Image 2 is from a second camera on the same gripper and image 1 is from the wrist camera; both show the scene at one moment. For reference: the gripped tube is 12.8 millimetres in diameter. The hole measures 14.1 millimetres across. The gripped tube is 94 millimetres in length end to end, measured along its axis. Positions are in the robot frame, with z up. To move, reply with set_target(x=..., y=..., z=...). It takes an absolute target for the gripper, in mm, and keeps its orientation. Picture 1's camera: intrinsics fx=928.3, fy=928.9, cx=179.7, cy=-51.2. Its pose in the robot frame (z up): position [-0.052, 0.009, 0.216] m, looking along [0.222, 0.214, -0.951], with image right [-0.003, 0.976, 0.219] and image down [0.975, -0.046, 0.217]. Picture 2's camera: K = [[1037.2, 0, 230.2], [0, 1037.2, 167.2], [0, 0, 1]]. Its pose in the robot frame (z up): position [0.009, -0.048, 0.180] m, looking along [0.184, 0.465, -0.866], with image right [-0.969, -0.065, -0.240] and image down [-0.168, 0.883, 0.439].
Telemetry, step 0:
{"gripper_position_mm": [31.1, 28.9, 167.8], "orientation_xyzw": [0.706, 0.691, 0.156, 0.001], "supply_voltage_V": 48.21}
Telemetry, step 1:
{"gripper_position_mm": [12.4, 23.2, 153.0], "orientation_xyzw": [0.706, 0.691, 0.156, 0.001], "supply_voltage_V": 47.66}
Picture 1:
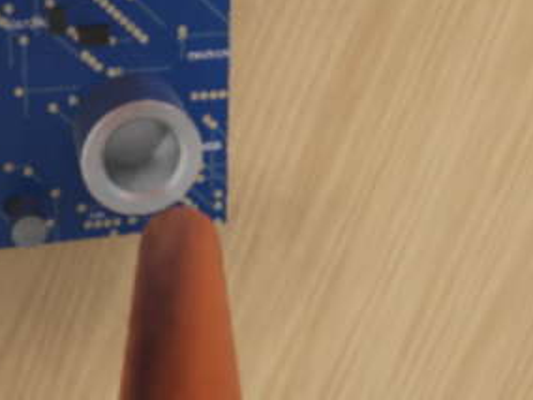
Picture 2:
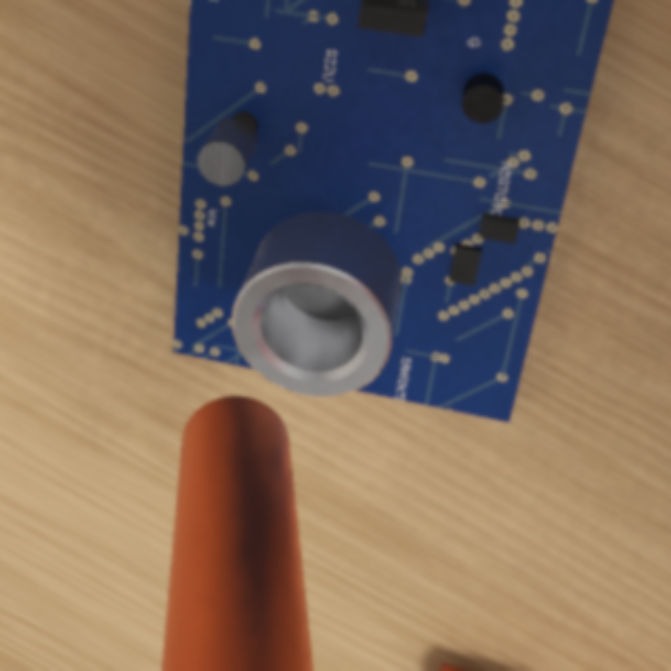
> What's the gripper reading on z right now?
153.0
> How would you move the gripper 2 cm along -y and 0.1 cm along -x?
set_target(x=11.4, y=3.2, z=153.0)
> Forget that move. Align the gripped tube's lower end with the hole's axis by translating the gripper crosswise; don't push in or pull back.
set_target(x=7.5, y=21.4, z=153.0)
